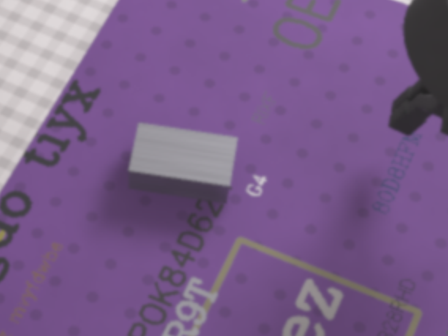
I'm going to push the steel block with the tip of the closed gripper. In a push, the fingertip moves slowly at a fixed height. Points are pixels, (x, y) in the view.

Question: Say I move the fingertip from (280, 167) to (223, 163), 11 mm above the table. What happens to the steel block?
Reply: It slides along with almost no turn.
